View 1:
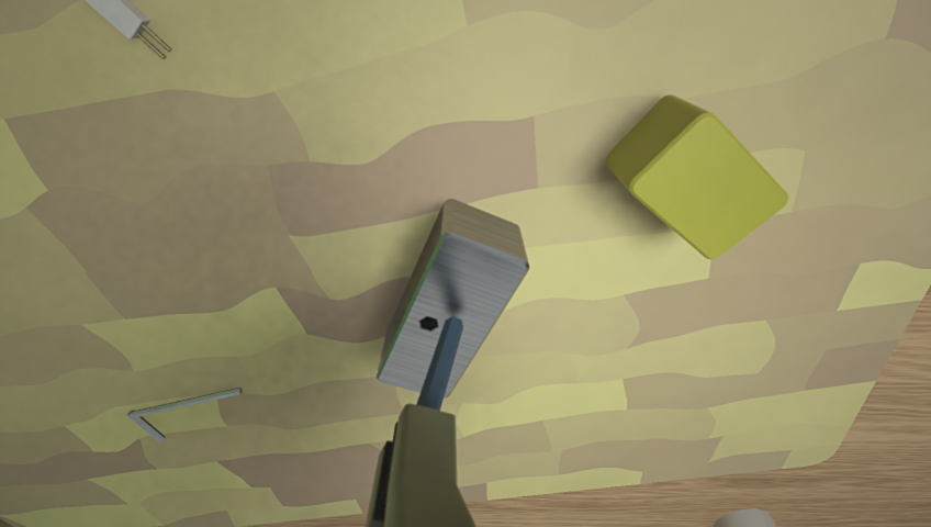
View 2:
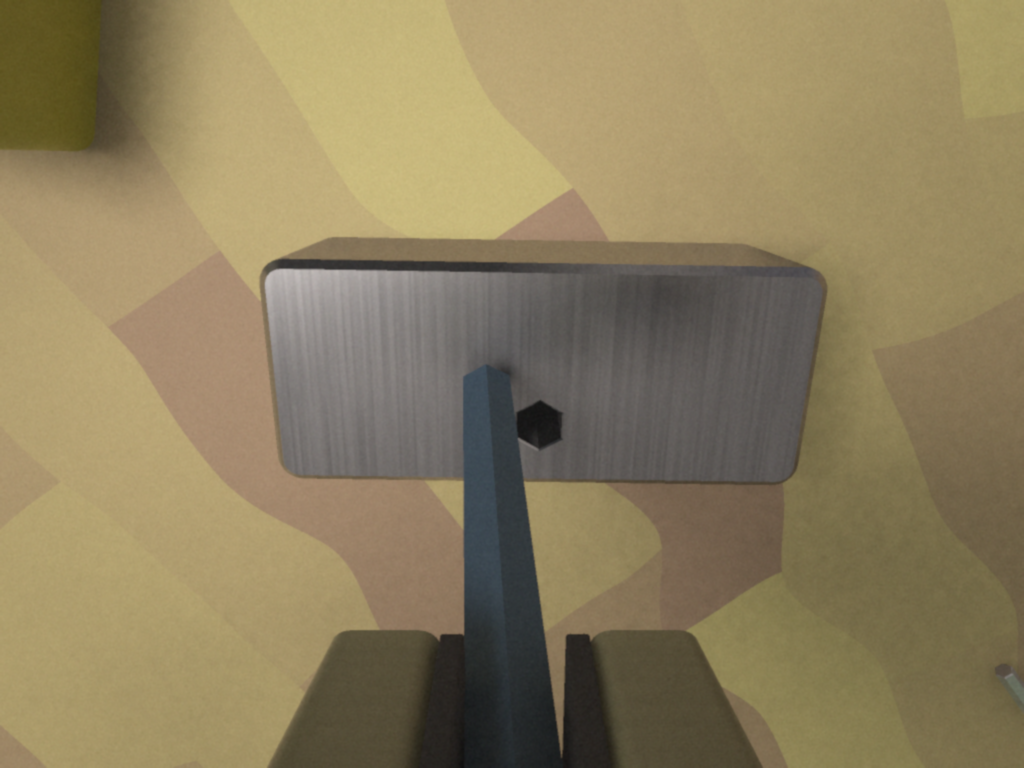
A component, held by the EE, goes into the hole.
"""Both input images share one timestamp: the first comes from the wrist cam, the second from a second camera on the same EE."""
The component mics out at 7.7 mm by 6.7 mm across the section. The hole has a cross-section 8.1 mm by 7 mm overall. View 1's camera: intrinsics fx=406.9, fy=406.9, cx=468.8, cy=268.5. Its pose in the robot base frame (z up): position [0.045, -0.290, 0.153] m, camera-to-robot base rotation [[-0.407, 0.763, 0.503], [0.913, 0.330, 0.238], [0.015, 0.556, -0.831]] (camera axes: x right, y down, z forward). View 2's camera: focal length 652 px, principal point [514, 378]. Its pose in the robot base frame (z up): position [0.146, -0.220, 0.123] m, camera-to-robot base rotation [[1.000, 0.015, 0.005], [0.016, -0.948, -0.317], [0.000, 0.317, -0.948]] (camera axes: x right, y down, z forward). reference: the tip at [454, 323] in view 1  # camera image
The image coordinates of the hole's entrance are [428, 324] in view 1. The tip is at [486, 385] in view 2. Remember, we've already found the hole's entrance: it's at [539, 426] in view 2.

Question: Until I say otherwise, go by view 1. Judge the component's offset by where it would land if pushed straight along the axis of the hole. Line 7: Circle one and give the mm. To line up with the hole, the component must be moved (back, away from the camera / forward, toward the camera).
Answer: Back, away from the camera, 5 mm
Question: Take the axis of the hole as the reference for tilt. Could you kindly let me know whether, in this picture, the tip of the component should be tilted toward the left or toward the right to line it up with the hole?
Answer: The tip should be tilted toward the left.
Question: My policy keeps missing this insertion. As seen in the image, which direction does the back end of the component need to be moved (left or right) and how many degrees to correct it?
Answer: Right, 11 degrees
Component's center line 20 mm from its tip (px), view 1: [442, 360]
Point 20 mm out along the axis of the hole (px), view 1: [425, 361]
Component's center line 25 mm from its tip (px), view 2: [493, 495]
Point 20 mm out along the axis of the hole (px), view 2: [545, 487]
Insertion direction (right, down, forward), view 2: [0.00, -0.32, 0.95]
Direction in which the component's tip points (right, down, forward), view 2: [-0.07, -0.48, 0.88]
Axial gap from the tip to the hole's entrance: 4 mm
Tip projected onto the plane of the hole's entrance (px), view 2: [487, 376]
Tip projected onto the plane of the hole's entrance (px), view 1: [454, 315]
